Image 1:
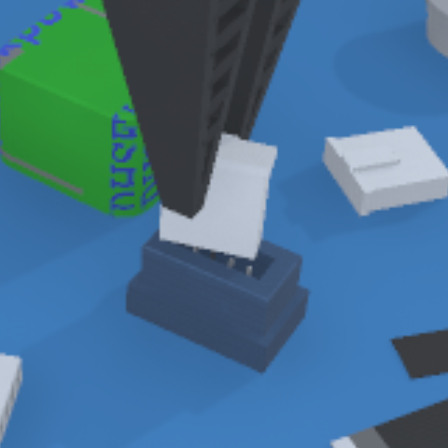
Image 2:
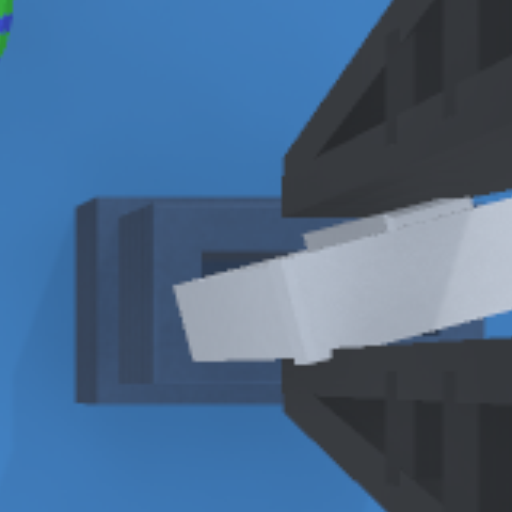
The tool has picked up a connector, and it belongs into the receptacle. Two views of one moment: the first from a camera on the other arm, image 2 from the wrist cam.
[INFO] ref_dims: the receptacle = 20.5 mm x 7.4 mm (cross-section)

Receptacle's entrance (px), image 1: (222, 249)
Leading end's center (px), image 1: (210, 239)
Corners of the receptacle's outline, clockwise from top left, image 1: (187, 221), (276, 258), (259, 279), (169, 241)
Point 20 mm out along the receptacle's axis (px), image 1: (231, 174)
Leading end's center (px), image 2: (294, 293)
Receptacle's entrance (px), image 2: (321, 293)
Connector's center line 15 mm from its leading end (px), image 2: (381, 281)
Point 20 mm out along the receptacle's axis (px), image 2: (447, 275)
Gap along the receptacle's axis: 1.5 mm
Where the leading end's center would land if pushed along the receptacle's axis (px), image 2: (286, 295)
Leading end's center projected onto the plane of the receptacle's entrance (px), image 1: (209, 244)

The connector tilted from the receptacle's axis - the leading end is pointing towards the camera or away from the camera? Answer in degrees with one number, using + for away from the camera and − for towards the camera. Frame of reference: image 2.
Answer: 0.0

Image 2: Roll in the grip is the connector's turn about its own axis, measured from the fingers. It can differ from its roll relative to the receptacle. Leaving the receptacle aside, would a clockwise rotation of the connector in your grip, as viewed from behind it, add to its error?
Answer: No

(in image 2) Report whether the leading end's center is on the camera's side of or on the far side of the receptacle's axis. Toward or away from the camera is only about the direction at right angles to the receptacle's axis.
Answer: Camera's side

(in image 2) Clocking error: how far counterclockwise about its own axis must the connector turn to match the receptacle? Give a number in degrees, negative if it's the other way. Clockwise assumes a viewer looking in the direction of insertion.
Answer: -15.0

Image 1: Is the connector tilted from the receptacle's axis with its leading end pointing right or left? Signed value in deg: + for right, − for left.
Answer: 0.0

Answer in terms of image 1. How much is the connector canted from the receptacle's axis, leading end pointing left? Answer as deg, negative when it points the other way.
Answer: 0.0
